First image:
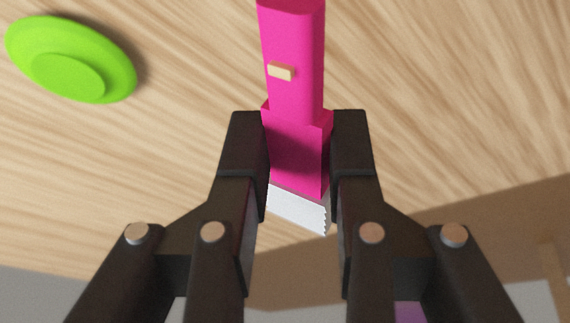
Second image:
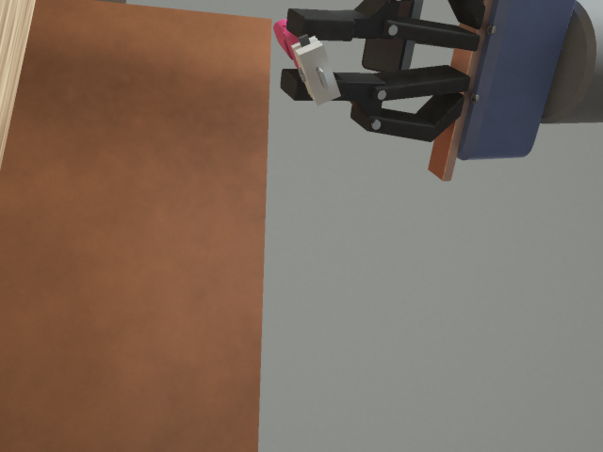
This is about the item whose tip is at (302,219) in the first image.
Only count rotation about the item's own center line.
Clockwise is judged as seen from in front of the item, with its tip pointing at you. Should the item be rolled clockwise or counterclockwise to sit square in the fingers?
Clockwise
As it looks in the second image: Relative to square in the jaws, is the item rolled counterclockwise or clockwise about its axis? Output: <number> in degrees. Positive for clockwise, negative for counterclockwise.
-26
